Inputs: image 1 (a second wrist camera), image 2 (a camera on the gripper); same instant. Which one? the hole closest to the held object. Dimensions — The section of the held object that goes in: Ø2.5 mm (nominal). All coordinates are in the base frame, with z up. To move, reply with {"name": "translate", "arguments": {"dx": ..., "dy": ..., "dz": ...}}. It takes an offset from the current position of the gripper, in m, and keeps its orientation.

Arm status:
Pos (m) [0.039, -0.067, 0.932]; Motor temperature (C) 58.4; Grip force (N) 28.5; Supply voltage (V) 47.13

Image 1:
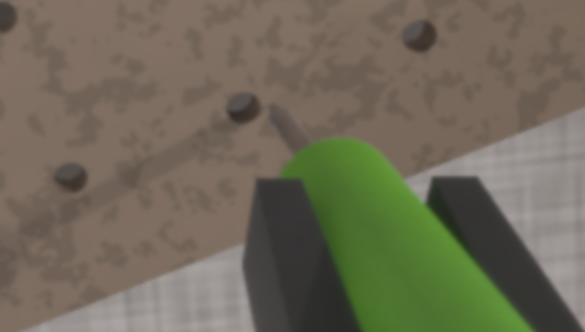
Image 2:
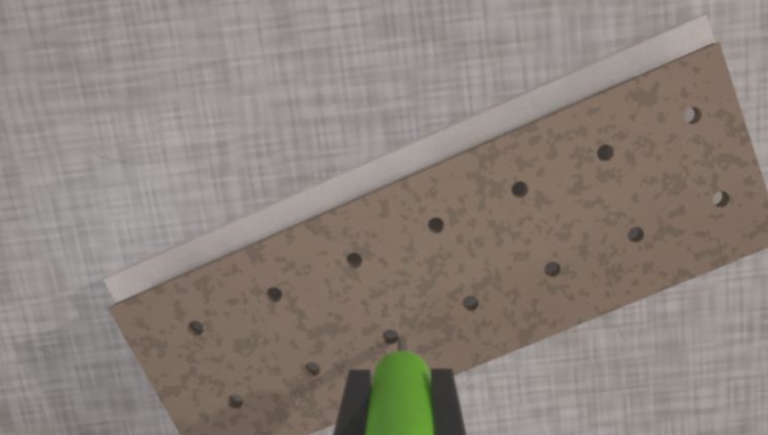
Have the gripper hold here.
{"name": "translate", "arguments": {"dx": 0.000, "dy": 0.000, "dz": 0.000}}
